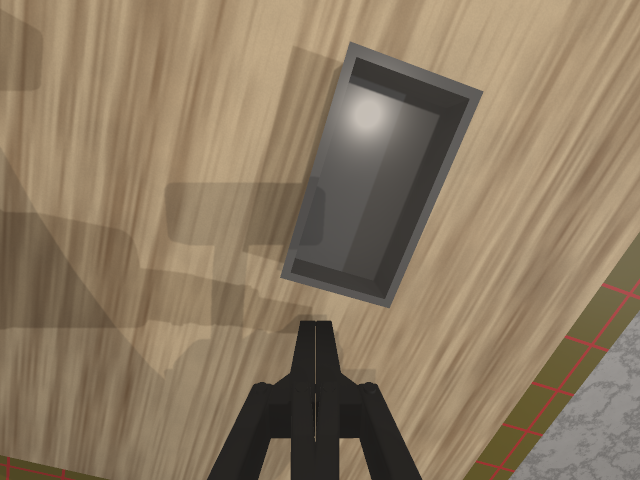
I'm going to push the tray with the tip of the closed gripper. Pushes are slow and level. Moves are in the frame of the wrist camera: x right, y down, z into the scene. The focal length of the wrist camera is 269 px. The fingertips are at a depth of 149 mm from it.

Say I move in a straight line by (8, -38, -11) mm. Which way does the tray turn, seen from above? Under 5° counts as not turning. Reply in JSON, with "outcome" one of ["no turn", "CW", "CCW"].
{"outcome": "no turn"}

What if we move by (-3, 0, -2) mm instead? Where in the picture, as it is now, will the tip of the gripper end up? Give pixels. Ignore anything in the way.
(310, 336)

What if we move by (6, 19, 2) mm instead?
(326, 367)

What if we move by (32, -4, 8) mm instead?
(370, 322)

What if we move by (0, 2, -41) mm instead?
(314, 376)
